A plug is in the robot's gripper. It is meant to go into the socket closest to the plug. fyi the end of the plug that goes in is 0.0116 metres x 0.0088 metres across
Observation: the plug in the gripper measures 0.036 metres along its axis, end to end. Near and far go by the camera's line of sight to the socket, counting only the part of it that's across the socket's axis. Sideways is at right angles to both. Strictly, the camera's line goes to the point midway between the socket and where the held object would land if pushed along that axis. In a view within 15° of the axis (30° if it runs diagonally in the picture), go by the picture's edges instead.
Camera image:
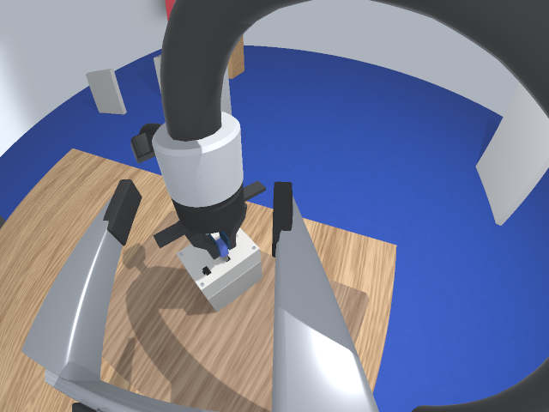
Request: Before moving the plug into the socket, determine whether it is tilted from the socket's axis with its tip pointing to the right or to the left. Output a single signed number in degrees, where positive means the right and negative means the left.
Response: -2
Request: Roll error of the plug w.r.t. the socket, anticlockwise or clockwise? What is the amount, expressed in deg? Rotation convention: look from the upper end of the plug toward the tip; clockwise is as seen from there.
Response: Unclear from this view: somewhere between 21 deg clockwise and 10 deg anticlockwise. I'd look again from closer, or from another side.
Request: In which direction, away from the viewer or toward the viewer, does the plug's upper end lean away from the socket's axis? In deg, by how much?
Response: 3 deg away
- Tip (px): (224, 258)
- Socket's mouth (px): (226, 257)
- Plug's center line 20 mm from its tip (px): (221, 249)
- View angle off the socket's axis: 29 deg
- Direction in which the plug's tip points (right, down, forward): [-0.03, 0.69, 0.72]
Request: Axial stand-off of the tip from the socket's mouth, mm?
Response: Hard to tell from this far: probably 0 to 11 mm. A closer look would help.
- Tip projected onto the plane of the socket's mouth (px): (224, 258)
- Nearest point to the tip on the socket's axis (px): (225, 256)
